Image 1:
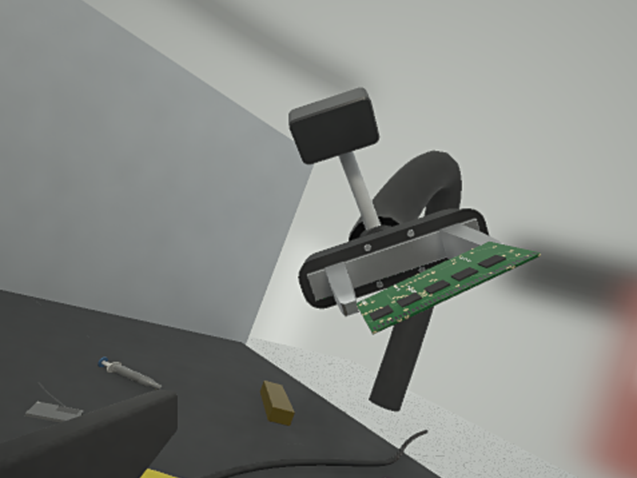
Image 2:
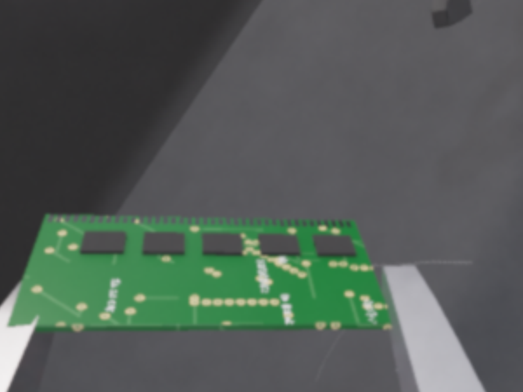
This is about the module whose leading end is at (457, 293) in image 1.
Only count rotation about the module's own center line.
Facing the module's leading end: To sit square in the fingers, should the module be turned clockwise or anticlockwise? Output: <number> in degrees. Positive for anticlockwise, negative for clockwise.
-5
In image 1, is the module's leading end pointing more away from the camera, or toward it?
toward
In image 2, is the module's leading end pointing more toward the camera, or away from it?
away
